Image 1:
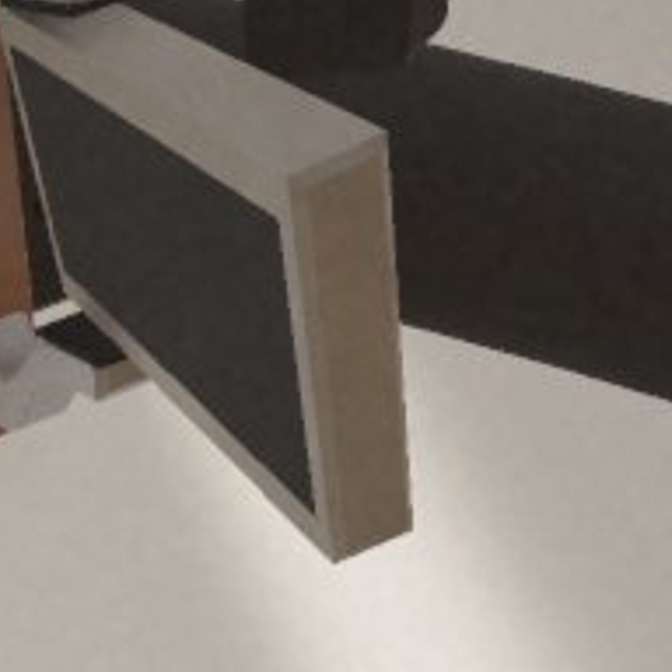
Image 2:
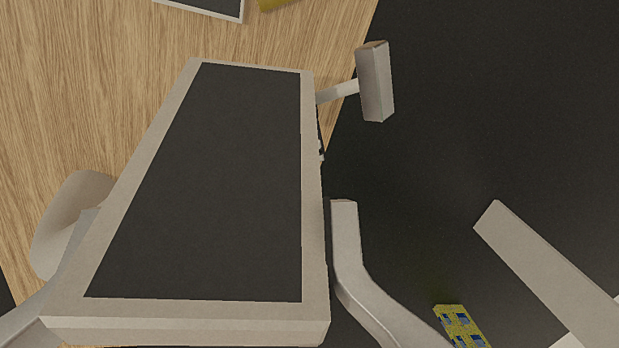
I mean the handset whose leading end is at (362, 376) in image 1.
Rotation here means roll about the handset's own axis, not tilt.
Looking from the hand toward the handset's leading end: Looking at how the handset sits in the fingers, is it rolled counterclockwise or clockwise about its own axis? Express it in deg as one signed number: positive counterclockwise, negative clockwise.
-9.1

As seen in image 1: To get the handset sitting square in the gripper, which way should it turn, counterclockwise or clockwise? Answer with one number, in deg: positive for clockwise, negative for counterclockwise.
+9.1

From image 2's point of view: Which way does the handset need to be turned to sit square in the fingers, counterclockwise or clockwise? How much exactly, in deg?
9.1° counterclockwise

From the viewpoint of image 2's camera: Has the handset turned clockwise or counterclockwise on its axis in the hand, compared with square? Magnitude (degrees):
9.1° clockwise
